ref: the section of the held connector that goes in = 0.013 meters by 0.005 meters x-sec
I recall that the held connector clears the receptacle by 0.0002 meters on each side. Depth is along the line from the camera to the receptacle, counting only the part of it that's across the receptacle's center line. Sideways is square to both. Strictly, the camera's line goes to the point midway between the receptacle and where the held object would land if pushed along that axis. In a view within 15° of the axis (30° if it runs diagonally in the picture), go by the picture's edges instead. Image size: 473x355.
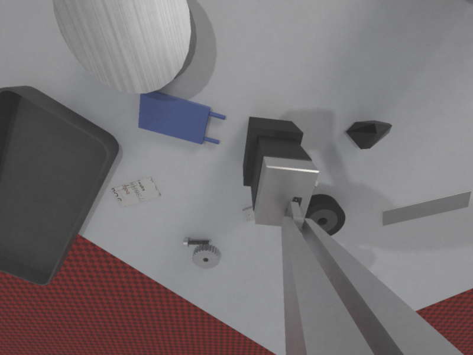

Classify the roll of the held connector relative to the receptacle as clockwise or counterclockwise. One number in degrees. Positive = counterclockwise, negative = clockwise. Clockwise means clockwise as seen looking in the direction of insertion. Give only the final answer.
0
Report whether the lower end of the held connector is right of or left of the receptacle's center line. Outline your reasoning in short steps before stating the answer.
Leading end at (291, 210), receptacle at (295, 206)
Gap along the axis ≈ 0.7 mm
Pushed straight in, it lands at (291, 209)
Its miss has a component of 4.7 px left
Scale that way ≈ 1.68 px/mm
Offset = 4.7 / 1.68 = 2.8 mm
Answer: left
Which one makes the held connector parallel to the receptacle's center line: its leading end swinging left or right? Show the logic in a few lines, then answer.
Leading end at (291, 210)
10 mm back along its center line: (293, 221)
If it were straight, that would be at (295, 220)
The difference has a component of 1.8 px left
At about 1.81 px/mm, that's 1.8 / 1.81 = 1.0 mm
Its tail end leans asin(1.0 / 10) = 6° that way, so its leading end points right
Answer: left
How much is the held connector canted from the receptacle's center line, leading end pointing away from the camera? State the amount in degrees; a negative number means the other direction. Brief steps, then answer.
Leading end at (291, 210)
10 mm back along its center line: (293, 221)
If it were straight, that would be at (295, 220)
The difference has a component of 0.1 px away from the camera
At about 1.39 px/mm, that's 0.1 / 1.39 = 0.1 mm
Its tail end leans asin(0.1 / 10) = 1° that way, so its leading end points toward the camera
Answer: -1
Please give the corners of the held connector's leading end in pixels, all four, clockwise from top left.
(290, 201), (298, 202), (293, 218), (285, 217)
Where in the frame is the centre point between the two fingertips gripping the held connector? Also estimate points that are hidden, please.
(295, 222)
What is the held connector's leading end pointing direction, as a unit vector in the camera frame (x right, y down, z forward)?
[0.10, -0.50, 0.86]
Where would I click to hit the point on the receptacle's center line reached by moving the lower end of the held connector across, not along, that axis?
(295, 207)
